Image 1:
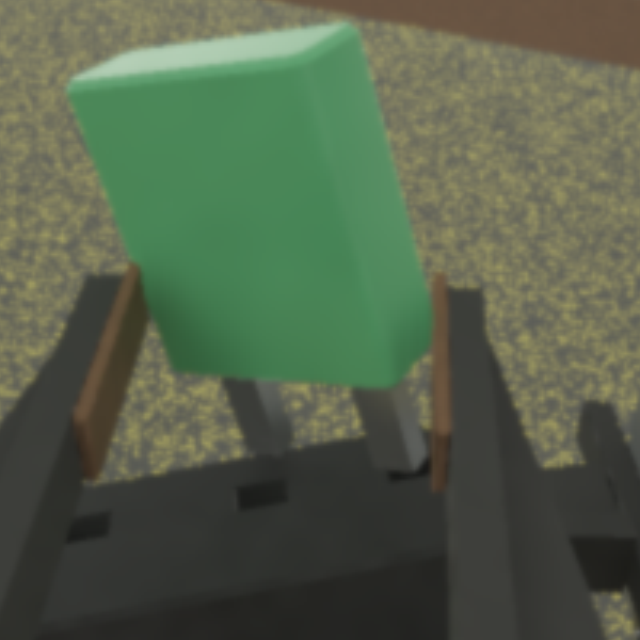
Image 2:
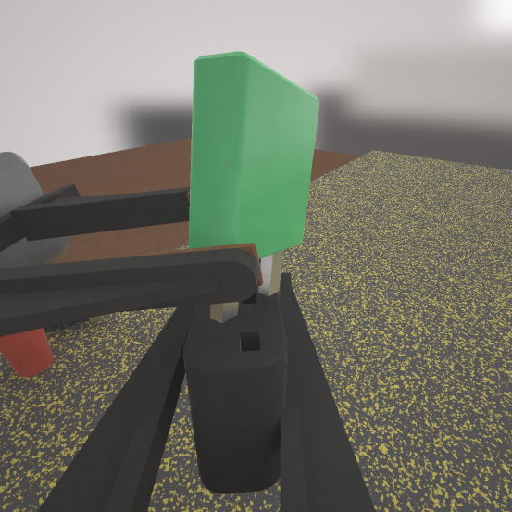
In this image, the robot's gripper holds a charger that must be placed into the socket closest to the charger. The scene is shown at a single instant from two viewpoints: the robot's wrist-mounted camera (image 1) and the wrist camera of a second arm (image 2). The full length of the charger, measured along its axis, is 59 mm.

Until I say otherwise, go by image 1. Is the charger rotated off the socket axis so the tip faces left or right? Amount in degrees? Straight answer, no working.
7 degrees right

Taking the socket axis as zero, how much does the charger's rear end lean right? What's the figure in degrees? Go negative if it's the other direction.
-7

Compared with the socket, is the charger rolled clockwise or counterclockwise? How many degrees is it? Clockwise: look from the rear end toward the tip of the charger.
36 degrees clockwise

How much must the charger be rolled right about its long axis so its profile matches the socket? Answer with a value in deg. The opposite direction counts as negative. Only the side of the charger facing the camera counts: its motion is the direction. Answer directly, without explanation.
36

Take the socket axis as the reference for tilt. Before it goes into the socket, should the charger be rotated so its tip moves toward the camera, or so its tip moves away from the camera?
It should be rotated so its tip moves away from the camera.

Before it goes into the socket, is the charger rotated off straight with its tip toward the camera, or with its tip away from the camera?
It's rotated with its tip toward the camera.

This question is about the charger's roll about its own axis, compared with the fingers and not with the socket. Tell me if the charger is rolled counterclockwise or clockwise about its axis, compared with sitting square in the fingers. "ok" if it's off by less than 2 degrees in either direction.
Clockwise
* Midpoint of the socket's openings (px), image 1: (337, 480)
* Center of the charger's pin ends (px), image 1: (334, 456)
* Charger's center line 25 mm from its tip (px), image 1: (284, 301)
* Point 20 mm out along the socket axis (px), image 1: (317, 365)
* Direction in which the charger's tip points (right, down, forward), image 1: [0.23, 0.90, 0.37]
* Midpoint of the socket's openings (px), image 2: (249, 316)
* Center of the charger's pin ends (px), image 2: (248, 304)
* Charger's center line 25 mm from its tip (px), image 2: (255, 219)
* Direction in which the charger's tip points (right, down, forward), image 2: [-0.10, 0.96, 0.25]
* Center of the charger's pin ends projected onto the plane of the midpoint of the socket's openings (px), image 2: (249, 317)
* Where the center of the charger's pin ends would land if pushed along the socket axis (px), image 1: (338, 480)

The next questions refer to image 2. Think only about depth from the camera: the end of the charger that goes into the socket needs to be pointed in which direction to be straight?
Away from the camera
